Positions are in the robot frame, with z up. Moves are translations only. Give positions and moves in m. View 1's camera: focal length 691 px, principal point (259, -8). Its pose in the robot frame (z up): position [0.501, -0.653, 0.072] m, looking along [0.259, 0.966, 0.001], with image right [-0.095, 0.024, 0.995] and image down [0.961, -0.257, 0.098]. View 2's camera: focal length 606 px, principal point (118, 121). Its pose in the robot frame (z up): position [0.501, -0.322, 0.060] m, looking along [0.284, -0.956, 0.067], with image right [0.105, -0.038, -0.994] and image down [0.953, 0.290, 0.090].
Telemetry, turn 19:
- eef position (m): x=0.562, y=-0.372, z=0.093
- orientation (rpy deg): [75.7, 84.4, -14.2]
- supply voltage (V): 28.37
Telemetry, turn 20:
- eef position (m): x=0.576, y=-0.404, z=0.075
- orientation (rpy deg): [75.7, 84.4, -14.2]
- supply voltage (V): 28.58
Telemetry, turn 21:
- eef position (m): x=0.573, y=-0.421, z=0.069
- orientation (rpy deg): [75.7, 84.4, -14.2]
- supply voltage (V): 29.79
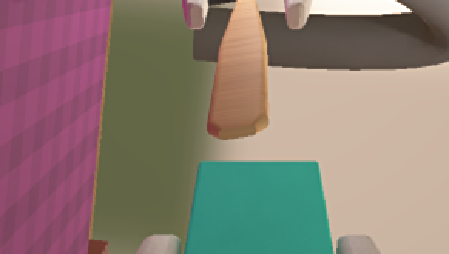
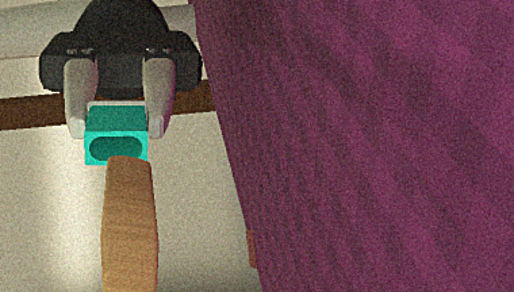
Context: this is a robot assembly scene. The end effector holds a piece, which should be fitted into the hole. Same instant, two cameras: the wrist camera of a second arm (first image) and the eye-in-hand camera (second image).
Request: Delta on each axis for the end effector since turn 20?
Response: x=-0.003, y=-0.017, z=-0.006
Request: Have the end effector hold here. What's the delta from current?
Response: x=0.000, y=0.000, z=0.000
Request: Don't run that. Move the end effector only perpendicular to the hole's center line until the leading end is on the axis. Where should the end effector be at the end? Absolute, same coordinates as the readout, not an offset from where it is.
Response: x=0.575, y=-0.421, z=0.074
